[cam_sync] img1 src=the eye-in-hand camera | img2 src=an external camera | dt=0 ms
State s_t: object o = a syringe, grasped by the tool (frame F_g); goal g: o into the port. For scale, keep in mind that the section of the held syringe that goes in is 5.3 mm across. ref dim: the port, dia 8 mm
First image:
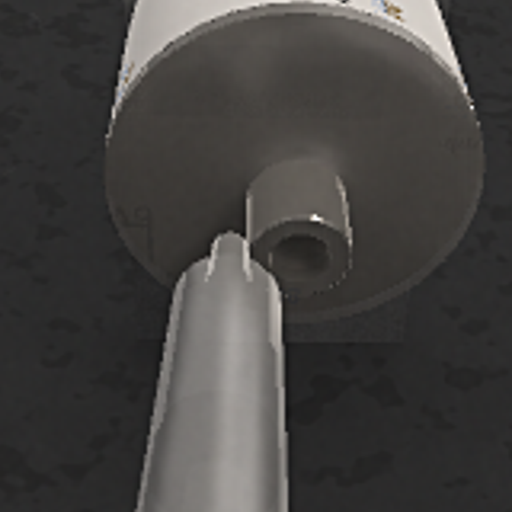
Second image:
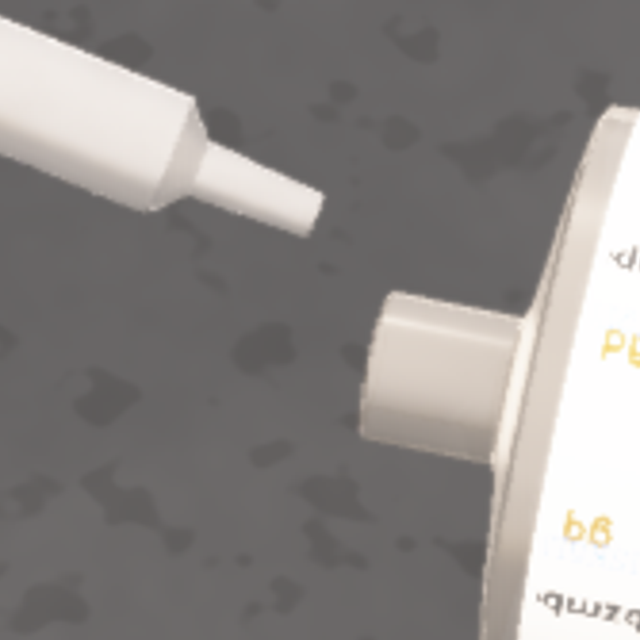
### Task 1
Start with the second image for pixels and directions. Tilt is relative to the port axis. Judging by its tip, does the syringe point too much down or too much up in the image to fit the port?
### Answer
down
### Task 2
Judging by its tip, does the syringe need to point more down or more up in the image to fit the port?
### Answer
up
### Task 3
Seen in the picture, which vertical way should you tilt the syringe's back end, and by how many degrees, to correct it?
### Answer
Down, 11°
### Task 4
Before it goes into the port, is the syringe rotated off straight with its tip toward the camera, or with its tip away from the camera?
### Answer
It's rotated with its tip away from the camera.
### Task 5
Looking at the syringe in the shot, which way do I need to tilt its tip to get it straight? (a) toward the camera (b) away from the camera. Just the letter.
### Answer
a
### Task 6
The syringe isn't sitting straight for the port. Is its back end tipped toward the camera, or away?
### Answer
Toward
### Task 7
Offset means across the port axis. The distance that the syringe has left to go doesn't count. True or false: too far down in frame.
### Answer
False
